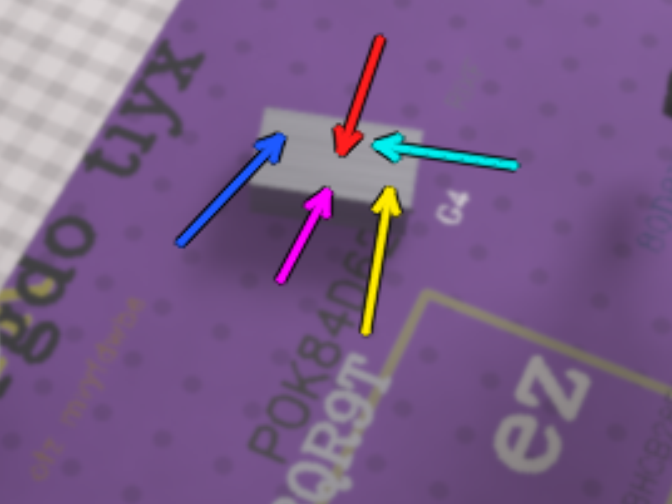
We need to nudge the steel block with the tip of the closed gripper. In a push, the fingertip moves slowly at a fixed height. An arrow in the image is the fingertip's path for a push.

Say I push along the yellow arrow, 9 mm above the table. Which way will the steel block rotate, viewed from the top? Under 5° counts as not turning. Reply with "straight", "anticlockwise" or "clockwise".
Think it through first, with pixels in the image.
The push goes from (365, 331) to (389, 191).
In the image, it goes mostly up.
The center of mass is at (335, 171).
The push's line passes right of the center of mass.
Pushing up, right of the center of mass, turns it counterclockwise.
Answer: anticlockwise
